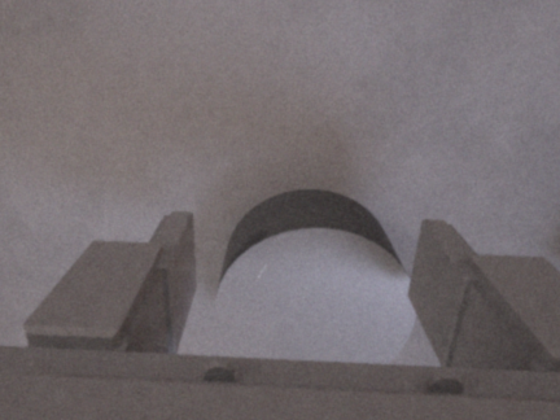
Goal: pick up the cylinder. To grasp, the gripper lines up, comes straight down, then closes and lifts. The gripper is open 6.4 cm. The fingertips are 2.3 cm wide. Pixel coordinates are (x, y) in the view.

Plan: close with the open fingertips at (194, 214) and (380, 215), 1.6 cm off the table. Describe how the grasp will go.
A finger hits the cylinder on the way in.
